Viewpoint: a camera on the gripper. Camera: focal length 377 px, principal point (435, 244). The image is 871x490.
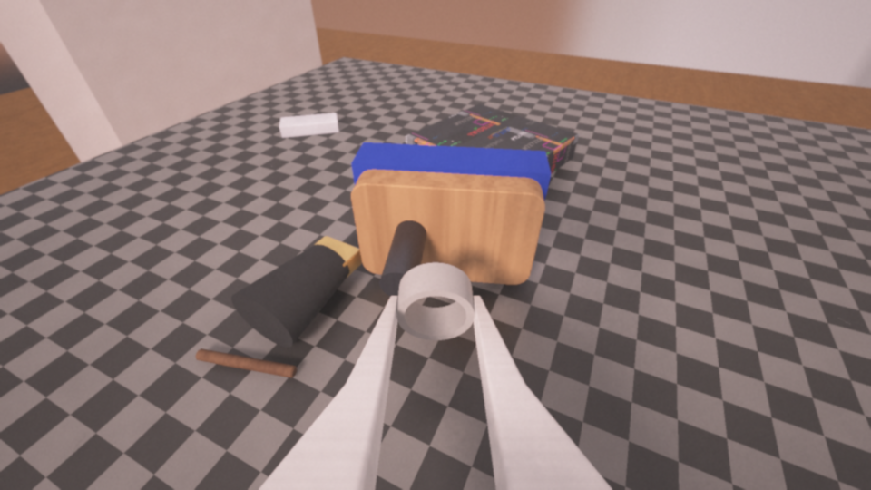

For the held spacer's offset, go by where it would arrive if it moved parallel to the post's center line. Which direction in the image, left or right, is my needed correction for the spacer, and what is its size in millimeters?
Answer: Left, 16 mm

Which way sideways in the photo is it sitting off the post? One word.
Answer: right

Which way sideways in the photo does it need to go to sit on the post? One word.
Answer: left

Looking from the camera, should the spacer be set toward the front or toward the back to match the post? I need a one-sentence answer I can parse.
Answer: It should be set toward the back.

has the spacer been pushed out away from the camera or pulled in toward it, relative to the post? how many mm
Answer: pulled in toward the camera, 9 mm

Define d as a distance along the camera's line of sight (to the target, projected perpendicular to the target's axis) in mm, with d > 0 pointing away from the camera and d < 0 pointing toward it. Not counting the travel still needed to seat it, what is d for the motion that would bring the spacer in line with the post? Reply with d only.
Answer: 9

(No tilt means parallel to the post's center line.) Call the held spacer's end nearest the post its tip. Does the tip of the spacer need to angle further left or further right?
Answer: Further right

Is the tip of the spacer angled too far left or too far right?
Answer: Too far left

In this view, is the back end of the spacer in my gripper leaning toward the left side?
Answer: No
